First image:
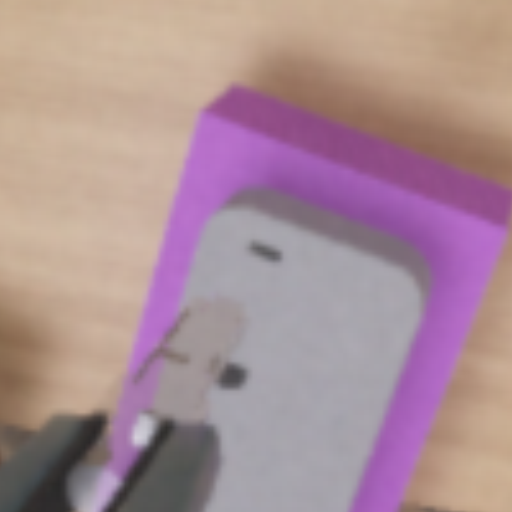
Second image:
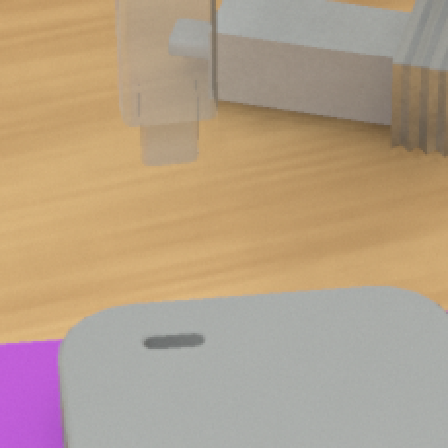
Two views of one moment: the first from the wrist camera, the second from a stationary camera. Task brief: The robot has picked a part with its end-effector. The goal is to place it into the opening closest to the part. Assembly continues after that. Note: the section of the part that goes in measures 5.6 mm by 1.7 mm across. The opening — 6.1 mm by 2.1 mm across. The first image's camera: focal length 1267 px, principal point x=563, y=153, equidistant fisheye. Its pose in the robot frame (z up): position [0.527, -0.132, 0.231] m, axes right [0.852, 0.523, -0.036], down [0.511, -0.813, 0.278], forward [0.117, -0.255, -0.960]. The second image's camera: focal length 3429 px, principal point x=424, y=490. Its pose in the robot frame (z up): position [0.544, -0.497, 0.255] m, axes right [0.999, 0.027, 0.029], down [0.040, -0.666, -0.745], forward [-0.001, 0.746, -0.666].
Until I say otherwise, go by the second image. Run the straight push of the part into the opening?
Not yet. Twist the part 2.8° clockwise, as seen from its tail end. Then guide it straight in.
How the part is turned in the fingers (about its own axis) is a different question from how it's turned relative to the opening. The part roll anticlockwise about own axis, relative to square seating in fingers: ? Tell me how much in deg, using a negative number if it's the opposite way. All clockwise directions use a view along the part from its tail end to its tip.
-18.1
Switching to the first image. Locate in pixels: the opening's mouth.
x=265, y=252
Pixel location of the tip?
x=229, y=302
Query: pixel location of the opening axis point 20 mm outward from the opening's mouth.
x=233, y=296
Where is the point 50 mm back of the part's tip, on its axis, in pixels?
x=117, y=462
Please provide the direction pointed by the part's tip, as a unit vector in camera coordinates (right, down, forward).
[0.04, -0.28, 0.96]
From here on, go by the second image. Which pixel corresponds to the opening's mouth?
x=174, y=339
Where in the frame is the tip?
x=169, y=159
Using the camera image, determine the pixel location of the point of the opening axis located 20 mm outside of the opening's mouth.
x=170, y=180
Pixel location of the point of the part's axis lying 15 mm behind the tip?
x=166, y=30
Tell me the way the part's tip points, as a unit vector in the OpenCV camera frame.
[-0.03, 0.75, 0.67]
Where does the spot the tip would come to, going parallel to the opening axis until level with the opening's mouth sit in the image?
x=174, y=338
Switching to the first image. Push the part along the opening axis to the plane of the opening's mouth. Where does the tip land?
x=265, y=251
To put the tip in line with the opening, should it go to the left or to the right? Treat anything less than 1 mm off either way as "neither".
neither
